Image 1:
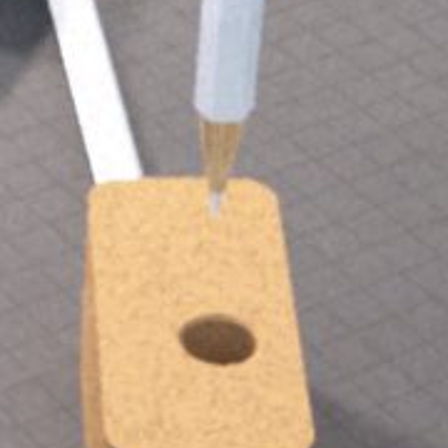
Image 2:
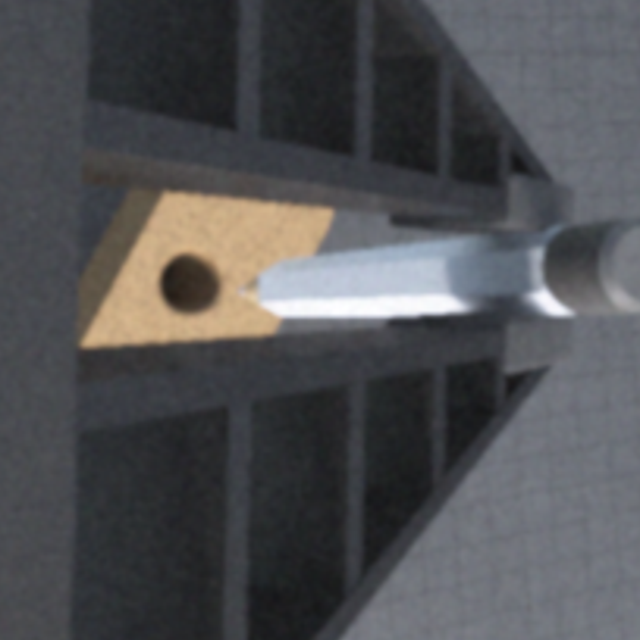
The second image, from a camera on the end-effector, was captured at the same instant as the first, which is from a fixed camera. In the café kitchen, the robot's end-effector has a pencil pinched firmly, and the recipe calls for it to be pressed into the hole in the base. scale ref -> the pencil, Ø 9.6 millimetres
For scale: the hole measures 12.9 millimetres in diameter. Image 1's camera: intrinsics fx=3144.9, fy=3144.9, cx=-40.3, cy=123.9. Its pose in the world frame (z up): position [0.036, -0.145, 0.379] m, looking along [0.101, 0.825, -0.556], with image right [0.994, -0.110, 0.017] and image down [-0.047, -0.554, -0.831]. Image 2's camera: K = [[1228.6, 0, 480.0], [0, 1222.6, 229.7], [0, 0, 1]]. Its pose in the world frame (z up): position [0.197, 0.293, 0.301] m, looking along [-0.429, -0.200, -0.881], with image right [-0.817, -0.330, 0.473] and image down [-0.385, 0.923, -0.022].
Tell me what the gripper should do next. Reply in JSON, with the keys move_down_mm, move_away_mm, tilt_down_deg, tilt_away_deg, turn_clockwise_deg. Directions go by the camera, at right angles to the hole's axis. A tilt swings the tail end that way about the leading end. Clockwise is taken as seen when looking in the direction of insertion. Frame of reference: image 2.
{"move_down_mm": -0.9, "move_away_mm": -2.4, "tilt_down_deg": 2, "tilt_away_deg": -1, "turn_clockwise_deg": 0}
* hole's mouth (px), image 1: [220, 339]
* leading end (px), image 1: [214, 215]
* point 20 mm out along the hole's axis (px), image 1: [227, 244]
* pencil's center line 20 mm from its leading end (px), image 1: [222, 118]
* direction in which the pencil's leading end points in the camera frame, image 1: [-0.02, 0.80, 0.59]
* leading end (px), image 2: [240, 290]
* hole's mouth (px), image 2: [191, 282]
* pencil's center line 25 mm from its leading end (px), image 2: [287, 287]
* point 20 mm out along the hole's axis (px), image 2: [219, 284]
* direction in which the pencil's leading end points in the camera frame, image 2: [-0.49, 0.06, 0.87]
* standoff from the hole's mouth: 26.1 mm
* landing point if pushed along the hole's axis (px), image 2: [202, 287]
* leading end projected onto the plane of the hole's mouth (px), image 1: [205, 339]
